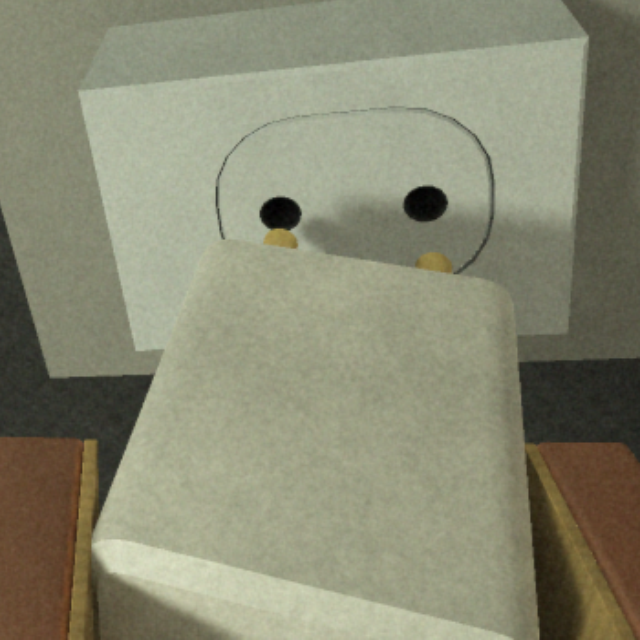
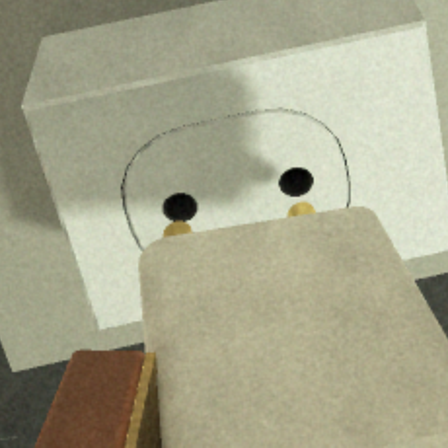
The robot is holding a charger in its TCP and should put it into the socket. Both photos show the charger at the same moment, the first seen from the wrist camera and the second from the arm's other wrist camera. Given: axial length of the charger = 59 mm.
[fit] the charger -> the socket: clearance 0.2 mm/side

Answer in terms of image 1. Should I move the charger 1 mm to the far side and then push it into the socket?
Not yet. That move goes the wrong way. Tilt the charger's tail end 8.2° right, pivoting on its tip. Turn it 9.9° counterclockwise, as seen from its tail end. Shift the charger 1 mm to the near side. Then guide it straight in.

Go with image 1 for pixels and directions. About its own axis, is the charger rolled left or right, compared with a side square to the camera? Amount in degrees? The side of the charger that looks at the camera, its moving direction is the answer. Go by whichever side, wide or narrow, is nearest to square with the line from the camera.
0.3° left

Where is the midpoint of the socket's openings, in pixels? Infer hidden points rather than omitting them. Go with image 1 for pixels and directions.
[351, 209]

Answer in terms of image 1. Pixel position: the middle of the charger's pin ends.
[356, 252]

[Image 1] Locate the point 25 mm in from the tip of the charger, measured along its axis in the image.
[334, 387]

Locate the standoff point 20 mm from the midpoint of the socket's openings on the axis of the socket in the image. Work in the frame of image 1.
[360, 298]

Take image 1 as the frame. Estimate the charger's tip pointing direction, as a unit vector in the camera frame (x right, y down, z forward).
[0.29, -0.53, 0.80]

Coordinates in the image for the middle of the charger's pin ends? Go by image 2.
[239, 221]

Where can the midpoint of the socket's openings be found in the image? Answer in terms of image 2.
[238, 194]

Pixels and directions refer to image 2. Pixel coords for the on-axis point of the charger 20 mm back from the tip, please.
[267, 305]

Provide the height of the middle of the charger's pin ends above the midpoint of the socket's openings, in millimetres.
9

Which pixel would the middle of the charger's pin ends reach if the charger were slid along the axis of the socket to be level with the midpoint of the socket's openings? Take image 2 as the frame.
[236, 189]

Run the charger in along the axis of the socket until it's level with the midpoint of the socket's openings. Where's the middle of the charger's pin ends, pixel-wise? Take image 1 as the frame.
[352, 216]
